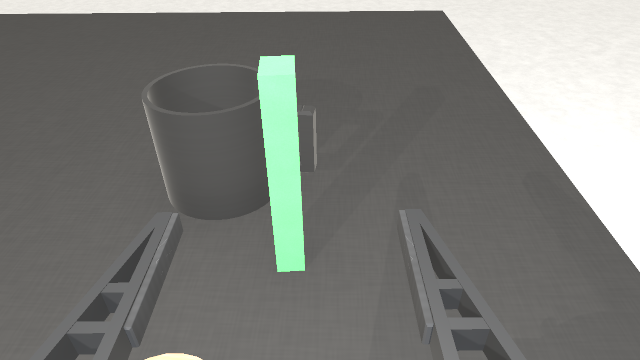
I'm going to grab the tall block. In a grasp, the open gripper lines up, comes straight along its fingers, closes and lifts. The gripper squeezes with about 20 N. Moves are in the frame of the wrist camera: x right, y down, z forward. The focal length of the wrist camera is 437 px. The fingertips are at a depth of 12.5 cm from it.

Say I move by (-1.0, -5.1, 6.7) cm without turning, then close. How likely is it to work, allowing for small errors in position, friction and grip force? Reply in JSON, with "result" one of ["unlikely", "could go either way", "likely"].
{"result": "could go either way"}

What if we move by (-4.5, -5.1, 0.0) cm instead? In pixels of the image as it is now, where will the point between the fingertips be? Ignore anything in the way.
(132, 40)

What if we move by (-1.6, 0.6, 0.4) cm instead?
(234, 239)

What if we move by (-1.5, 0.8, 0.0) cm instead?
(235, 248)

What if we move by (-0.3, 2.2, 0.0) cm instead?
(278, 296)
